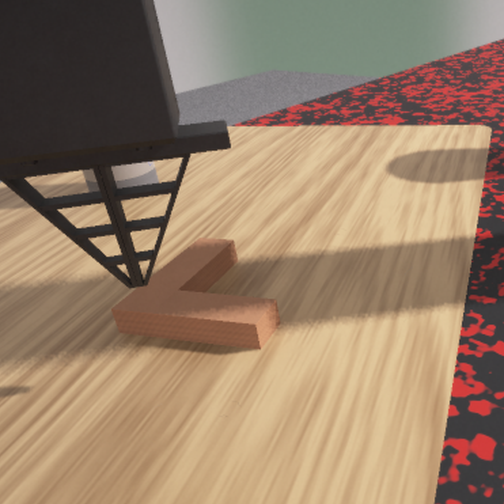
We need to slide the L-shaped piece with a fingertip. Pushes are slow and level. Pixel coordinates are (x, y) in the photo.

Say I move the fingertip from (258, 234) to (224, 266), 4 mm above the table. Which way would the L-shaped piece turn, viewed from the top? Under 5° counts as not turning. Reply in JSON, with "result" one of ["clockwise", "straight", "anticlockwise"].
{"result": "straight"}
